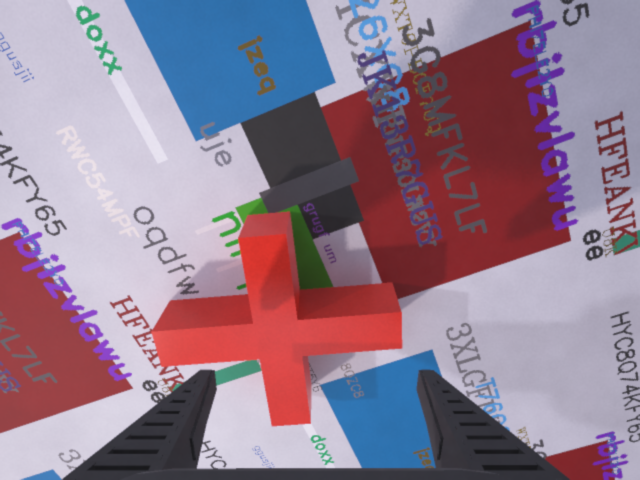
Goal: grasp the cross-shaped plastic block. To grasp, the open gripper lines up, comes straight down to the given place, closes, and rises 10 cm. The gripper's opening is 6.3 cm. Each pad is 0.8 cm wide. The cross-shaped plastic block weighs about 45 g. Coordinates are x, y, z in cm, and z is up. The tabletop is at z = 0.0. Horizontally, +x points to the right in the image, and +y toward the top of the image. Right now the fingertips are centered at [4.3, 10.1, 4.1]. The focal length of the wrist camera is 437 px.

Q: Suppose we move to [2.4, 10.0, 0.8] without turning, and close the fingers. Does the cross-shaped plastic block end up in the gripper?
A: No.

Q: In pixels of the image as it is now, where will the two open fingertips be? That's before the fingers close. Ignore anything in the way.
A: [182, 322] and [347, 322]

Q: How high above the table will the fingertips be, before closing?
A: 0.8 cm

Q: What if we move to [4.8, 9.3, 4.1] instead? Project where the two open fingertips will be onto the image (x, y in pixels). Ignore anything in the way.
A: [233, 398] and [430, 398]

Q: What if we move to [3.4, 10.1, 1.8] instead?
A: [202, 335] and [376, 335]
